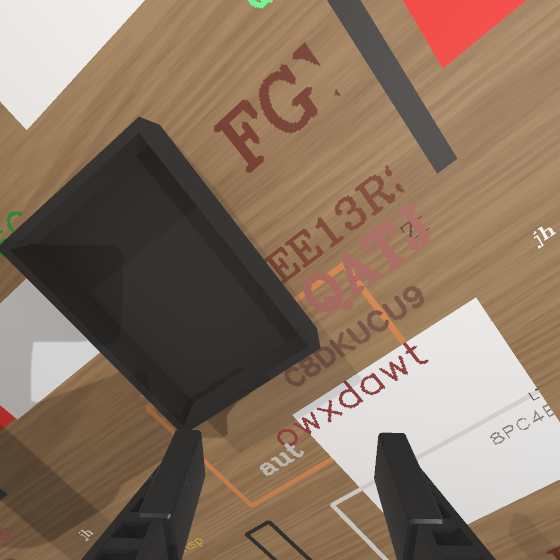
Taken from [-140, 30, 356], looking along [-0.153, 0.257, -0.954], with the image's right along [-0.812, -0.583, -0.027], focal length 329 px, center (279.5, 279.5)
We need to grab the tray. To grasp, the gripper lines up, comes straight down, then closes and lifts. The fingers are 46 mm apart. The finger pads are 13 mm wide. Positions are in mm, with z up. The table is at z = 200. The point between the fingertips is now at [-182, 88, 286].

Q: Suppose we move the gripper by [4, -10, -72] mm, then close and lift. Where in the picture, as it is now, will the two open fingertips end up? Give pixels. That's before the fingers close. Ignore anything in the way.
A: [247, 312] and [345, 312]

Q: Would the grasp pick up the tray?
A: Yes.

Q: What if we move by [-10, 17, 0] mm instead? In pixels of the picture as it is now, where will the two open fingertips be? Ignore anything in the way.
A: [201, 508] and [362, 511]

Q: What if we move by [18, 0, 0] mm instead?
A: [144, 419] and [320, 421]

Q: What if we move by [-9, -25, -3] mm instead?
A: [286, 400] and [464, 402]
